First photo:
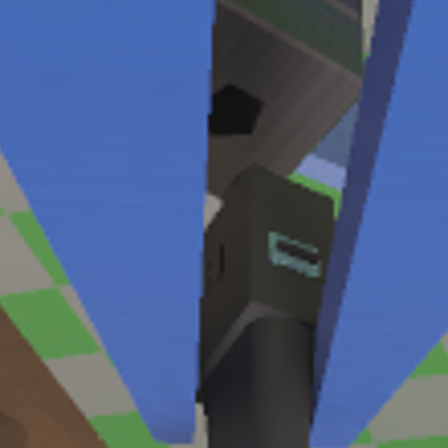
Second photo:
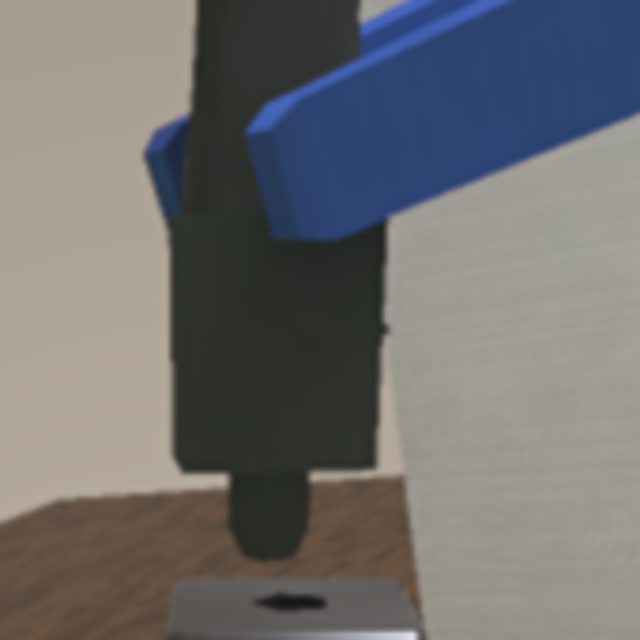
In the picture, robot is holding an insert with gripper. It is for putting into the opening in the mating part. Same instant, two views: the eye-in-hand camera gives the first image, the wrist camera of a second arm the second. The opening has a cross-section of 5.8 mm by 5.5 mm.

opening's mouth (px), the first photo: (230, 112)
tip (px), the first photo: (254, 180)
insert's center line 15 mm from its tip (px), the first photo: (257, 312)
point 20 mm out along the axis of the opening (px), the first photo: (231, 289)
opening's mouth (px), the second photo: (292, 602)
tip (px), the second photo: (269, 556)
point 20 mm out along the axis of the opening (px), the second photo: (298, 299)
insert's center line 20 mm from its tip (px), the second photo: (274, 229)
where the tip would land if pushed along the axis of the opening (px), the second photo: (268, 615)
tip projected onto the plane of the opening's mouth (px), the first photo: (254, 145)
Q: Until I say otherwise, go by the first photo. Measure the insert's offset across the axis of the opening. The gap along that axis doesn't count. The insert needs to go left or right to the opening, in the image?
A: Left
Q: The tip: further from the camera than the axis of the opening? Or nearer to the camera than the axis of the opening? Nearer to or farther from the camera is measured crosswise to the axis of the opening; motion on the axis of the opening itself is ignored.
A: further
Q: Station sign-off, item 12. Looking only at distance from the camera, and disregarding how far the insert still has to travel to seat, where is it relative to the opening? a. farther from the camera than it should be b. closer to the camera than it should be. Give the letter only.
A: a
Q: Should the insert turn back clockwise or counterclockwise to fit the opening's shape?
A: clockwise
